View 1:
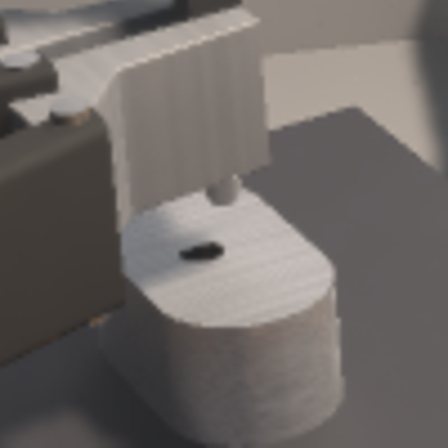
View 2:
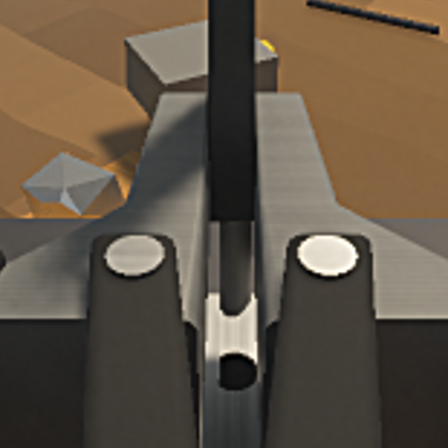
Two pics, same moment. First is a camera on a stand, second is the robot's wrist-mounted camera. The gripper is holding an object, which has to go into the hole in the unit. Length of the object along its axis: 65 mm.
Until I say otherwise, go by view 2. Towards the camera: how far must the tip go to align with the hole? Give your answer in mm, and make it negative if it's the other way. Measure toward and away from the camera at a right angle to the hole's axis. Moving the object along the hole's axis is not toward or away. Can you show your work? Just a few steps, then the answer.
View 2: tip at (231, 307), hole at (234, 371)
View 1: tip at (223, 200), hole at (202, 252)
Let g be the gap along the axis, d the offset away from view 2's camera, and s the offset to the right in view 2
s ≈ -0.4 mm
In view 2 it looks 6.6 mm out along the axis: 0.7 g + 0.71 d = 6.6
In view 1 it looks 3.2 mm across the axis (right is positive): 0.93 d + 0.37 s = 3.2
Solving: g = 5.8 mm, d = 3.6 mm
Answer: 3.6
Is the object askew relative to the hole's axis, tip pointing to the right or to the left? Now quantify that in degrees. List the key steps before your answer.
Tip at (231, 307)
30 mm back along its center line: (231, 76)
If it were straight, that would be at (231, 76)
The difference has a component of 0.0 px to the right
At about 9.41 px/mm, that's 0.0 / 9.41 = 0.0 mm
Its top leans asin(0.0 / 30) = 0° that way
Answer: 0°
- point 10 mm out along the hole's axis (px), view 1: (195, 178)
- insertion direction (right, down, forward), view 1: [0.06, 0.97, 0.25]
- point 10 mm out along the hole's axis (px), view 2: (234, 299)
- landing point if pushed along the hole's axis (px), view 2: (231, 346)
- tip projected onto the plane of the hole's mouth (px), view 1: (227, 242)
